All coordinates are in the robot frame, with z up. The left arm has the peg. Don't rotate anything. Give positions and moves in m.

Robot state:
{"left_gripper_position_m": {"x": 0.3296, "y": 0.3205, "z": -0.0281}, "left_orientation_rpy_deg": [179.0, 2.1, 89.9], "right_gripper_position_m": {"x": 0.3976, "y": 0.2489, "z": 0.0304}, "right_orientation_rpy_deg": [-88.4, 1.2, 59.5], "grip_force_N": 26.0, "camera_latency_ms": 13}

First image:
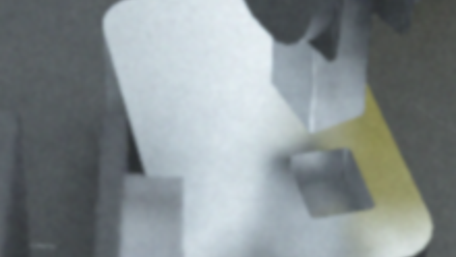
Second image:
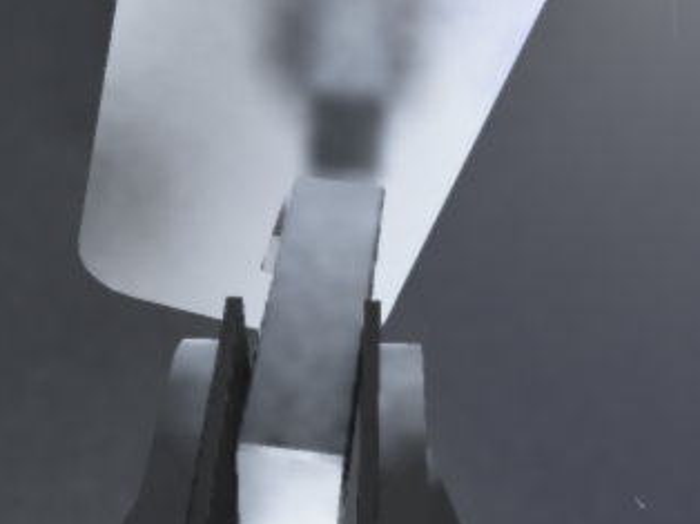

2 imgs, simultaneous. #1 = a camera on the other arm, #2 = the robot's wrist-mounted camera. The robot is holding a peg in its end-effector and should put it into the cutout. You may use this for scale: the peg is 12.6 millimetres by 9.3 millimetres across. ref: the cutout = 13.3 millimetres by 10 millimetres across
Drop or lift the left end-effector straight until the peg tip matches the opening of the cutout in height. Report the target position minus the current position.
{"x": 0.0000, "y": 0.0000, "z": -0.0073}
